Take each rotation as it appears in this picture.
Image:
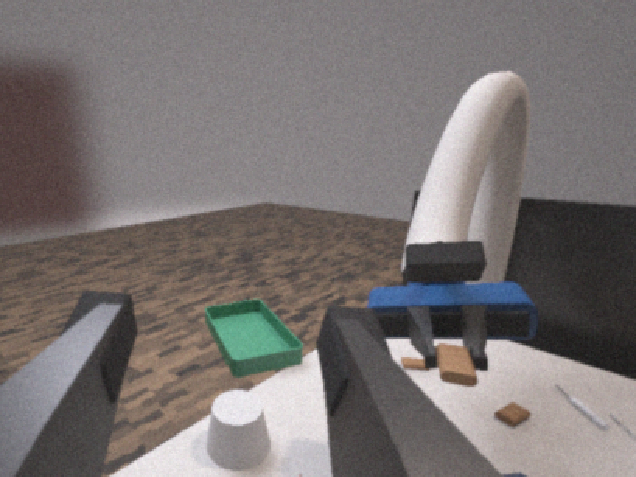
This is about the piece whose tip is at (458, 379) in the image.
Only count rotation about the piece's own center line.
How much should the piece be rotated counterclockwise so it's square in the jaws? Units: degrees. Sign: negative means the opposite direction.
10.7
